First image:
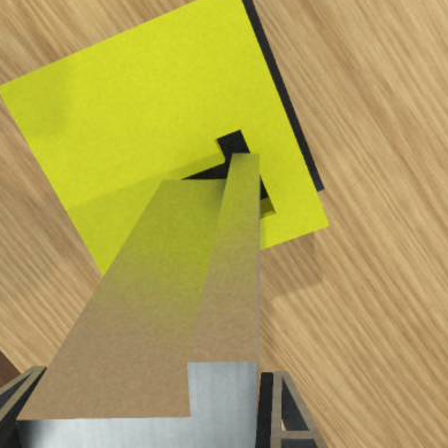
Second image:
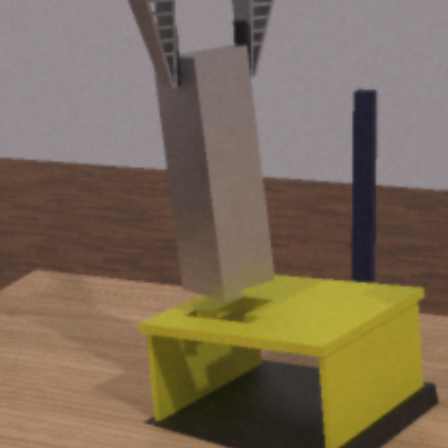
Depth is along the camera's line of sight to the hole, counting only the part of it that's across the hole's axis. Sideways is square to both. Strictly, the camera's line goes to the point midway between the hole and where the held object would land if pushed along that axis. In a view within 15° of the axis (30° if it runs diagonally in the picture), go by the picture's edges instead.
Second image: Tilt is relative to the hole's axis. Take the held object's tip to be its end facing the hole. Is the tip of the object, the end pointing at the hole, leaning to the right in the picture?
Yes
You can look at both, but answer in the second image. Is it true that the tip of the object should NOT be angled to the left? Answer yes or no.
no
